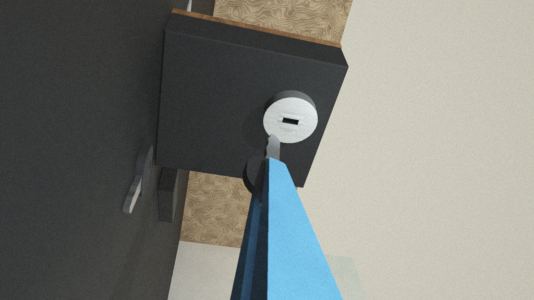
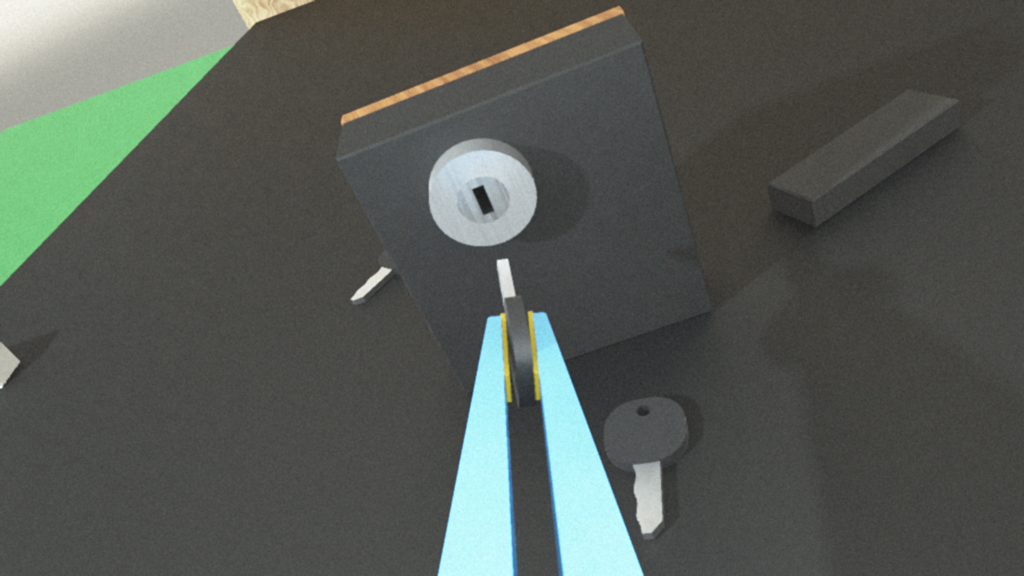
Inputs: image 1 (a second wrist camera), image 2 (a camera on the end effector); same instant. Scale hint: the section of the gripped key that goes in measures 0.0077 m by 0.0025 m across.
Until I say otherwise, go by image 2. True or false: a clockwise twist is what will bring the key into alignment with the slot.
False
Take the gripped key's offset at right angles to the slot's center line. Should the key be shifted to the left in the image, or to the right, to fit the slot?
It should be shifted to the left.
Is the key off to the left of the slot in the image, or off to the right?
It's off to the right.
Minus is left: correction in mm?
-2 mm
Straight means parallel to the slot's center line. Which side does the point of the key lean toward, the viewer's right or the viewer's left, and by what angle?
The viewer's left, 2°
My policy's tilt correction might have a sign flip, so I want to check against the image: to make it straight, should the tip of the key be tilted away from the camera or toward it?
The tip should be tilted away from the camera.
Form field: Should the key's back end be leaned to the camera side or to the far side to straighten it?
The back end should be leaned 4° to the camera side.
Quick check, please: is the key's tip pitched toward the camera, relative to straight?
Yes
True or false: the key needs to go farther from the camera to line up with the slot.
False
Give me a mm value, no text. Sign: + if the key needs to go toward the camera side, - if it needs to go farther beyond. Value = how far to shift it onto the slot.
10
